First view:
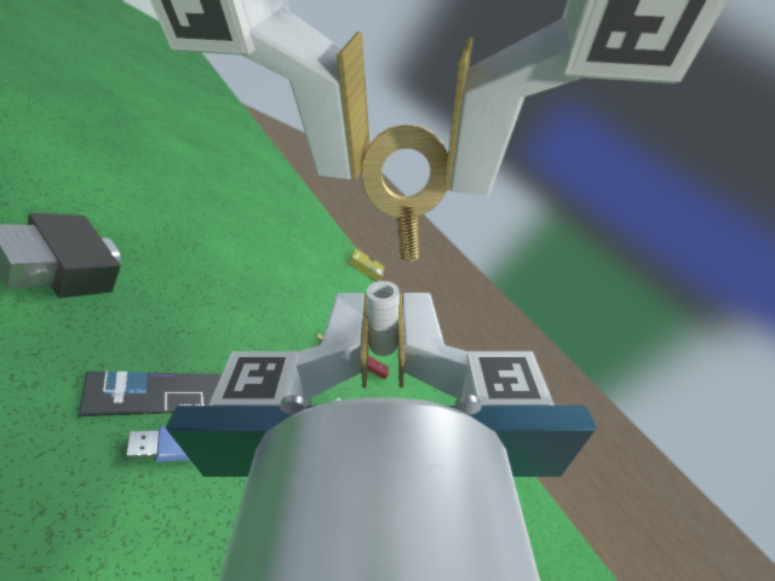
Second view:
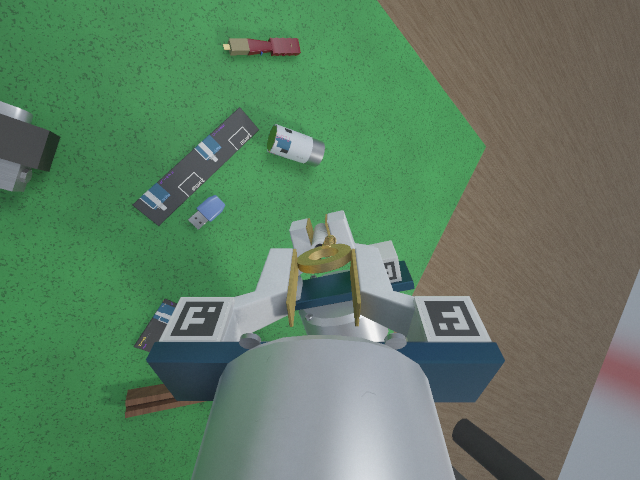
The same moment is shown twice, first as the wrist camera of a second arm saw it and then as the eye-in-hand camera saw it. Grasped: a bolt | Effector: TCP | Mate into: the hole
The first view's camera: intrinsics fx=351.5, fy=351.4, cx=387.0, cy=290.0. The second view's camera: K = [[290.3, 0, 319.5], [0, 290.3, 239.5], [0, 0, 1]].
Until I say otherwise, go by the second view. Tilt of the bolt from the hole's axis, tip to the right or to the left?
right
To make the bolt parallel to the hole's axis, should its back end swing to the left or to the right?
right
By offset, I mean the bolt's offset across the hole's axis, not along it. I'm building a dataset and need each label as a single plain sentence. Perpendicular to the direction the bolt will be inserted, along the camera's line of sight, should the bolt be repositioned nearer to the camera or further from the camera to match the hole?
It should be repositioned further from the camera.
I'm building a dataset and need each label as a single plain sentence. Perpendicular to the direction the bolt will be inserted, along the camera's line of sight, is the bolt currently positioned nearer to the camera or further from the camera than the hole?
It is positioned nearer to the camera.
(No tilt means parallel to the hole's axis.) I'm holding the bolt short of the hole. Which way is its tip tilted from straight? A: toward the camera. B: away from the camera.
B
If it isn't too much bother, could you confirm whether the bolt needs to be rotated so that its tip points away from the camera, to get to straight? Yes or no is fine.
No
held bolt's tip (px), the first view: (408, 257)
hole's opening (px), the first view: (382, 291)
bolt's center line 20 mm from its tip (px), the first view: (406, 188)
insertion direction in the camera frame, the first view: [0.00, 0.77, 0.64]
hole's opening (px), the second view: (320, 249)
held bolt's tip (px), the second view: (330, 240)
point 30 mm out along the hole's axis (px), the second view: (317, 282)
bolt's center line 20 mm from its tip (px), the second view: (325, 254)
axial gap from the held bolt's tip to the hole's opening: 7.0 mm
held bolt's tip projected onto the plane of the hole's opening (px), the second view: (330, 234)
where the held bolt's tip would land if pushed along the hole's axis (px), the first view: (407, 276)
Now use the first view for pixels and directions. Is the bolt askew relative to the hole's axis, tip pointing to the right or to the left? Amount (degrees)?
right, 4°
